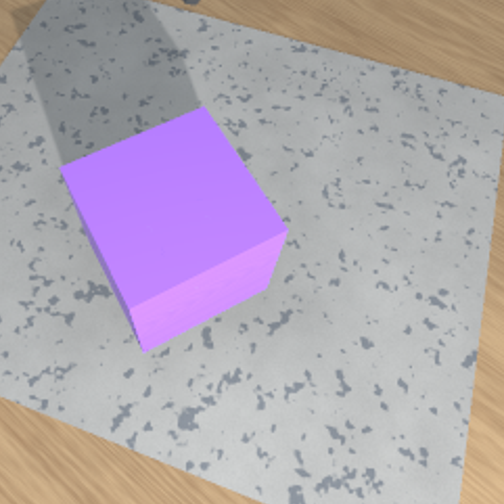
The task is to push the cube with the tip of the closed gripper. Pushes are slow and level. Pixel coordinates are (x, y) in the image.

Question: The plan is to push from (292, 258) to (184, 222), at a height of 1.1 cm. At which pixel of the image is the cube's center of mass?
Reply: (172, 233)

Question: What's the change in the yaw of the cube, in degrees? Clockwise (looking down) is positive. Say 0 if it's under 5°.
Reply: -17
